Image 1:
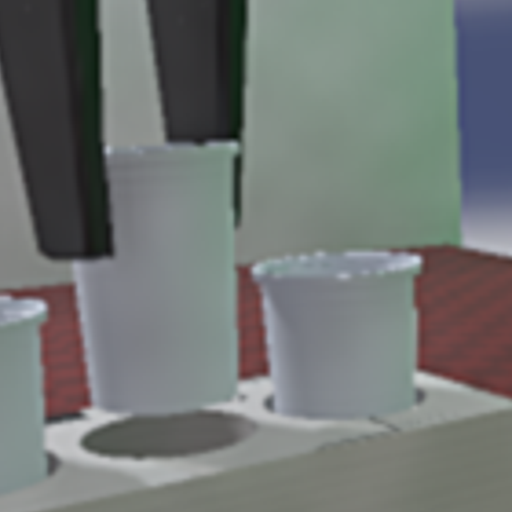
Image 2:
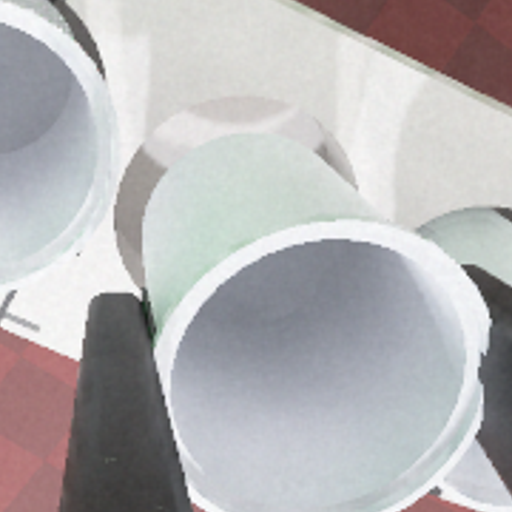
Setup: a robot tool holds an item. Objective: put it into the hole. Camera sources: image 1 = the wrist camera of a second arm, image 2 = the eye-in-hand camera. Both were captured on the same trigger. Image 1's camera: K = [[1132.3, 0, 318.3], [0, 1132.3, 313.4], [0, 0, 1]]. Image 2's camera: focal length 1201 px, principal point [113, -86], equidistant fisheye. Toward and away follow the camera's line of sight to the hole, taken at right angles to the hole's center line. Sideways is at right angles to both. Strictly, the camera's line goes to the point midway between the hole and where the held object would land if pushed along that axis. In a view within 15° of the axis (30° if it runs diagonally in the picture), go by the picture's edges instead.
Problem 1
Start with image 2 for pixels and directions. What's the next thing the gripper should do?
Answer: It's lined up and straight, so guide it straight in.
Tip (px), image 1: [166, 396]
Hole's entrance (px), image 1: [169, 432]
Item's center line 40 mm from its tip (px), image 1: [149, 191]
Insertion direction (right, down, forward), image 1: [0.06, 0.98, 0.17]
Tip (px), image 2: [247, 233]
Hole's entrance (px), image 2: [238, 216]
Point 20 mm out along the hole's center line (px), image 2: [263, 265]
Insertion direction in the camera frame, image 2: [-0.06, -0.06, 1.00]
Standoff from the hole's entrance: 0.0074 m
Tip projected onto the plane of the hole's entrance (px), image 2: [238, 216]
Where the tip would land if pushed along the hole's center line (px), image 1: [169, 432]
